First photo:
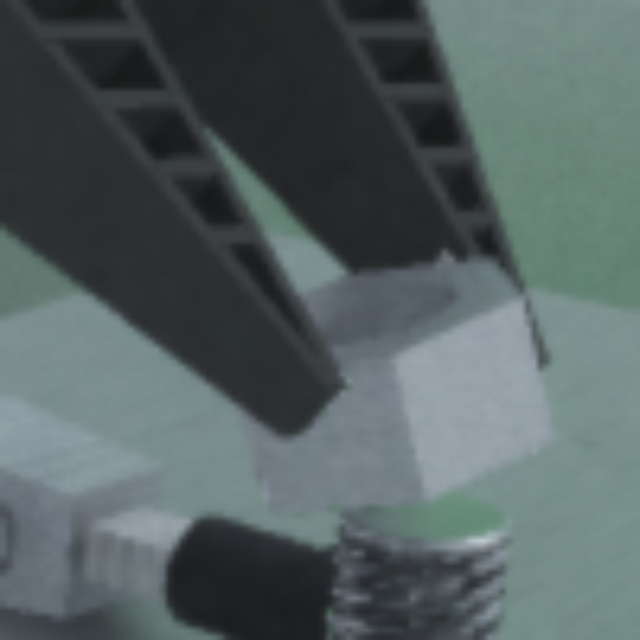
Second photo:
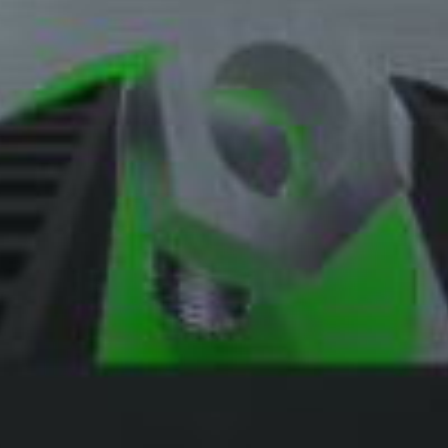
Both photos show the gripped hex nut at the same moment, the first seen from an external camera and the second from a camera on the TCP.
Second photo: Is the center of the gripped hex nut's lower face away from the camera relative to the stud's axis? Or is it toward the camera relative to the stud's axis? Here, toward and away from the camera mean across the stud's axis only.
Toward

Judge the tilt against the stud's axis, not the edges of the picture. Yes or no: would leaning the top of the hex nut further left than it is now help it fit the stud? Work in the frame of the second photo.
yes

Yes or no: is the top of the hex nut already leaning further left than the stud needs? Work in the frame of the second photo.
no

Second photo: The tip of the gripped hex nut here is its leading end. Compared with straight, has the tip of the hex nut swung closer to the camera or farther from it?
farther

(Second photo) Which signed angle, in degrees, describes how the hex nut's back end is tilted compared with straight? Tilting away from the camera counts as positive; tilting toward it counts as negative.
-10.9°

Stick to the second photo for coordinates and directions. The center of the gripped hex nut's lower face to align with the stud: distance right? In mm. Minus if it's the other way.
-0.9
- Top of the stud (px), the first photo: [424, 514]
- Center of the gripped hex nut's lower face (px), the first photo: [401, 456]
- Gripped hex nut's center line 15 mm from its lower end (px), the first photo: [371, 331]
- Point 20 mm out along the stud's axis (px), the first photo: [441, 342]
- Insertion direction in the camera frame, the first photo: [-0.06, 0.94, 0.35]
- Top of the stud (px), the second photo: [232, 151]
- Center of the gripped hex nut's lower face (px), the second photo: [237, 155]
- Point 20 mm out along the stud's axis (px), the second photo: [252, 71]
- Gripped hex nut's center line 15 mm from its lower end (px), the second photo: [275, 122]
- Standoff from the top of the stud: 5.8 mm
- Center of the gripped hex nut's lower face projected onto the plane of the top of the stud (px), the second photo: [232, 176]
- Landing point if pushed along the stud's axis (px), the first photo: [396, 505]
